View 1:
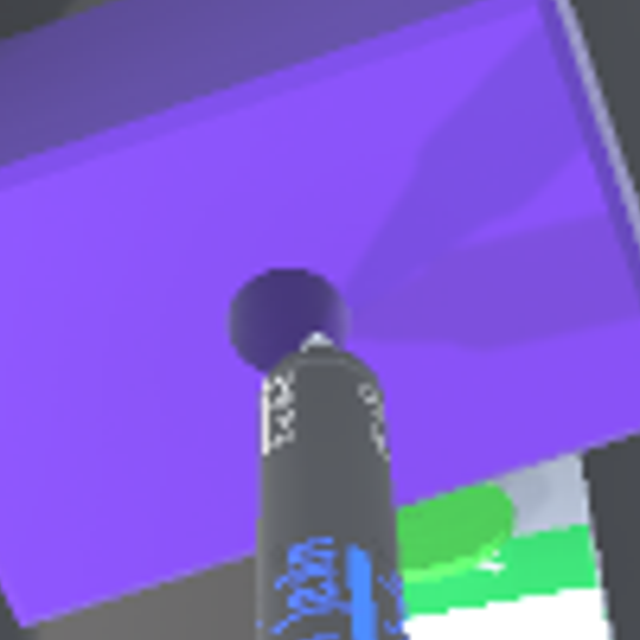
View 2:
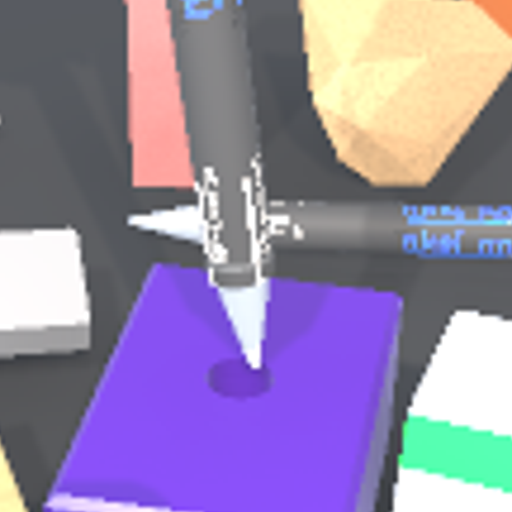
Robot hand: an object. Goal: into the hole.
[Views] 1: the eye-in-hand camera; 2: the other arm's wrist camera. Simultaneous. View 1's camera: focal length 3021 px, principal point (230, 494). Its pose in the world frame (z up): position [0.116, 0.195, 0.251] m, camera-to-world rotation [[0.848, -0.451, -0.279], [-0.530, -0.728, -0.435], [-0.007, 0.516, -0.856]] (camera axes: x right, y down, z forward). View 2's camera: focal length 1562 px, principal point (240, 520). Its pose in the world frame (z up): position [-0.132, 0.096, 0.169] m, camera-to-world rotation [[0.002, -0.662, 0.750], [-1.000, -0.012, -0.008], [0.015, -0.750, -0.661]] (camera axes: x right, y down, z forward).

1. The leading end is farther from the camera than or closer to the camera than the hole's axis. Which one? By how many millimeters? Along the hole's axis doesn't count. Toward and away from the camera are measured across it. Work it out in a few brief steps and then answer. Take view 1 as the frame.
View 1: leading end at (318, 339), hole at (288, 322)
View 2: leading end at (254, 367), hole at (240, 378)
Let g be the gap along the axis, d the offset away from view 1's camera, and s the offset to the right in view 1
s ≈ 2.4 mm
In view 1 it looks 1.4 mm out along the axis: 0.47 g + 0.88 d - 0.01 s = 1.4
In view 2 it looks 1.6 mm out along the axis: 0.81 g - 0.29 d + 0.52 s = 1.6
Solving: g = 0.9 mm, d = 1.2 mm
=> Farther, 1.2 mm
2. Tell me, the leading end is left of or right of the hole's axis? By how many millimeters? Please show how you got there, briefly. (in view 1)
Leading end at (318, 339), hole at (288, 322)
Gap along the axis ≈ 0.9 mm
Pushed straight in, it lands at (317, 334)
Its miss has a component of 29.4 px right
Scale that way ≈ 12.09 px/mm
Offset = 29.4 / 12.09 = 2.4 mm
=> Right, 2.4 mm
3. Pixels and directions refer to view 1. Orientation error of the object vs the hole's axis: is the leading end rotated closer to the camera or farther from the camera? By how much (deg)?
Farther, 9 deg
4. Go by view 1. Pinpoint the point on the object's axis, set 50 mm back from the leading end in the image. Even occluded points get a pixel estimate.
(329, 579)
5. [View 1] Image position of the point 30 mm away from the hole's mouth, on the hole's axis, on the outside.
(292, 511)
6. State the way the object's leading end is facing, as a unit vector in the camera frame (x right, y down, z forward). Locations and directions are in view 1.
[0.01, -0.37, 0.93]
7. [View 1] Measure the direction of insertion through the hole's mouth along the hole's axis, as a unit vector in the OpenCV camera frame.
[0.01, -0.52, 0.86]
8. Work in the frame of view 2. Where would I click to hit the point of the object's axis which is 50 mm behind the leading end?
(209, 39)
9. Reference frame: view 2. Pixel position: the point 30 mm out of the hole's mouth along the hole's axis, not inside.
(243, 199)
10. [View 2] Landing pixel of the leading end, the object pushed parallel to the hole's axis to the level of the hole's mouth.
(254, 372)
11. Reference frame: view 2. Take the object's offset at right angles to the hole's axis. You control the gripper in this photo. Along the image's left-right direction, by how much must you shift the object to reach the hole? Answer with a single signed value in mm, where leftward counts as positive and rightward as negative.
+2.2 mm
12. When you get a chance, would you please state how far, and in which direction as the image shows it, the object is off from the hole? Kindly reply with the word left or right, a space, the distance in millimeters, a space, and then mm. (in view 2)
right 2.2 mm
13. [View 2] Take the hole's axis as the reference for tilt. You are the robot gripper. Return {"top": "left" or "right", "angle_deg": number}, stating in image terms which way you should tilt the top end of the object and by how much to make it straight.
{"top": "right", "angle_deg": 8}
